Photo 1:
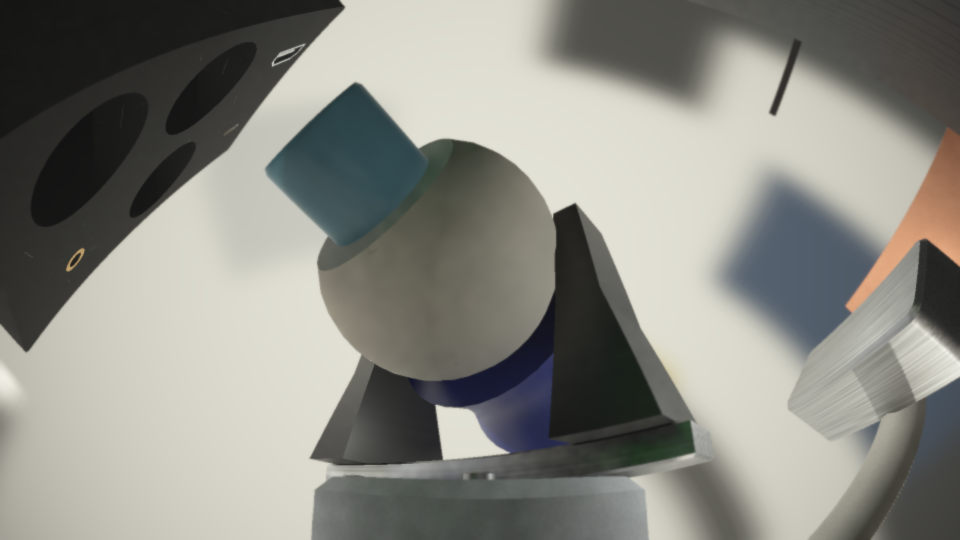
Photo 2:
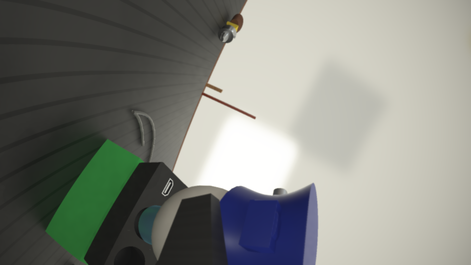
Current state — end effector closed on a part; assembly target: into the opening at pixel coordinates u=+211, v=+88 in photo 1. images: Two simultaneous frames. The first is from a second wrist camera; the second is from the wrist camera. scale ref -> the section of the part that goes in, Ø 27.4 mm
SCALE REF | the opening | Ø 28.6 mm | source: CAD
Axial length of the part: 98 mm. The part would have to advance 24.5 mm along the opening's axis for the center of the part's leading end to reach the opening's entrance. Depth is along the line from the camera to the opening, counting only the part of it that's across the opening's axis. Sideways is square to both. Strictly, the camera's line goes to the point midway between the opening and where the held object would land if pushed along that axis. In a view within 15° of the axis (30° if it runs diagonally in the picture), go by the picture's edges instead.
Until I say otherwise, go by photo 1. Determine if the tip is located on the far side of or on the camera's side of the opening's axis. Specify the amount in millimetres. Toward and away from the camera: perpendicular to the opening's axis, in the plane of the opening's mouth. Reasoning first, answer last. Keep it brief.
Photo 1: tip at (308, 124), opening at (211, 88)
Photo 2: tip at (154, 224), opening at (149, 224)
Let g be the gap along the axis, d the offset away from photo 1's camera, and s the offset downward in photo 1
s ≈ -10.0 mm
In photo 1 it looks 20.1 mm out along the axis: 0.95 g + 0.31 d + 0.02 s = 20.1
In photo 2 it looks -0.8 mm across the axis (down is positive): -0.67 d + 0.74 s = -0.8
Solving: g = 24.6 mm, d = -9.9 mm
=> 9.9 mm to the camera's side
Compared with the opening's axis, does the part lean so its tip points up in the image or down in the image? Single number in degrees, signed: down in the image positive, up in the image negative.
0
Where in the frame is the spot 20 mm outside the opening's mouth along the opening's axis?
(265, 146)
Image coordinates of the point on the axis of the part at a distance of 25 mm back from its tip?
(386, 206)
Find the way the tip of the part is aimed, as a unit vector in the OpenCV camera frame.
[-0.58, -0.63, -0.51]
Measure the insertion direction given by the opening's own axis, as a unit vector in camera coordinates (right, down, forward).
[-0.61, -0.64, -0.46]
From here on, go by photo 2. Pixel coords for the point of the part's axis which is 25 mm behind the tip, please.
(180, 232)
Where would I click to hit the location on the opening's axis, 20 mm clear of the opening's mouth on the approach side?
(164, 229)
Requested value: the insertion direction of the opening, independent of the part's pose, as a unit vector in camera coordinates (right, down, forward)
[-0.86, 0.12, 0.50]
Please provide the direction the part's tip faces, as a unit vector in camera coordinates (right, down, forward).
[-0.89, 0.13, 0.45]
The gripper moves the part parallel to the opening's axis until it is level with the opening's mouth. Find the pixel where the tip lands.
(135, 218)
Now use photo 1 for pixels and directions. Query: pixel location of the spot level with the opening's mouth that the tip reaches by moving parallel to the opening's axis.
(235, 46)
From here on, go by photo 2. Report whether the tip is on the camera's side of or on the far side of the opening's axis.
Camera's side
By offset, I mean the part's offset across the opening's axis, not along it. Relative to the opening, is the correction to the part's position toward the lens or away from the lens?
Away from the lens
